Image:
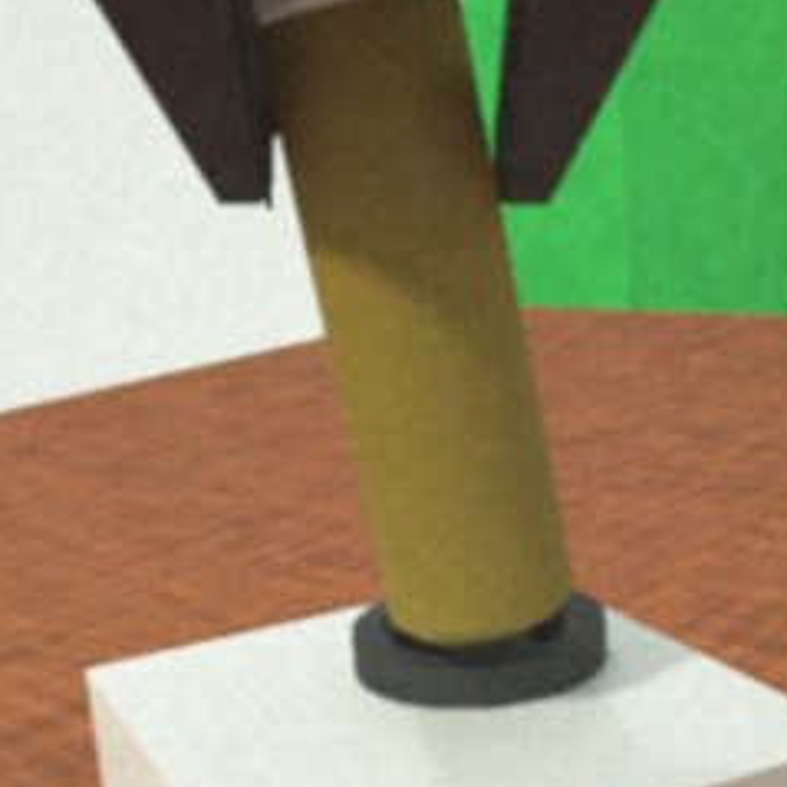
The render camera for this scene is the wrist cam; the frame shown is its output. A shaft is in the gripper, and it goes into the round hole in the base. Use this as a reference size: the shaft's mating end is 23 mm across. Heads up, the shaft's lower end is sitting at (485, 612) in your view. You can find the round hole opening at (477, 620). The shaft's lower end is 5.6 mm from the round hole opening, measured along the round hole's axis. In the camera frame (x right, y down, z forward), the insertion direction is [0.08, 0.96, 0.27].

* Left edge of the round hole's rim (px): (389, 626)
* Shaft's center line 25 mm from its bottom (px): (443, 416)
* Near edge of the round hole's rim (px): (479, 652)
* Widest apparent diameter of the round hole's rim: 177 px
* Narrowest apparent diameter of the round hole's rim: 60 px
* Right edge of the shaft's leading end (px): (561, 597)
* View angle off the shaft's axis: 70.4°
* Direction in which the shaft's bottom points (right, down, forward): [0.21, 0.94, 0.26]
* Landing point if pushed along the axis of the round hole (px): (488, 655)
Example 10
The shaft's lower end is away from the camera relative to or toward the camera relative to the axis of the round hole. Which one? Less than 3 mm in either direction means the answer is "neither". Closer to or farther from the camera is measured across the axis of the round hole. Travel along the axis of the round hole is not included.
Toward
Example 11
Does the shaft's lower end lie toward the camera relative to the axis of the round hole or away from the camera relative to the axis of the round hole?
Toward
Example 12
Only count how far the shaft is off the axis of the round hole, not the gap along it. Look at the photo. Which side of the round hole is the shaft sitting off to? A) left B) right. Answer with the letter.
B
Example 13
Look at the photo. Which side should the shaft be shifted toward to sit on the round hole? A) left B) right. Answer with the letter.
A
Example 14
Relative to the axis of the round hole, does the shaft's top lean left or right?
Left
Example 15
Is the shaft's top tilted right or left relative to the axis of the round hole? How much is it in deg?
7.6° left
